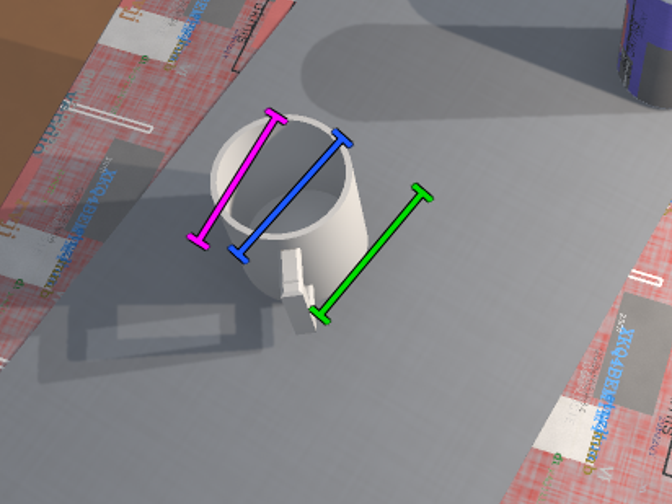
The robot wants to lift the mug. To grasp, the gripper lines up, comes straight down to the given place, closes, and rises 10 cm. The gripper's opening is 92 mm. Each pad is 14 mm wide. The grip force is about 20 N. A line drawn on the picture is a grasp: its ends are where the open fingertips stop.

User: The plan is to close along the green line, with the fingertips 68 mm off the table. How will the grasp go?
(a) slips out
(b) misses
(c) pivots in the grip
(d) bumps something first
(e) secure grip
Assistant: b
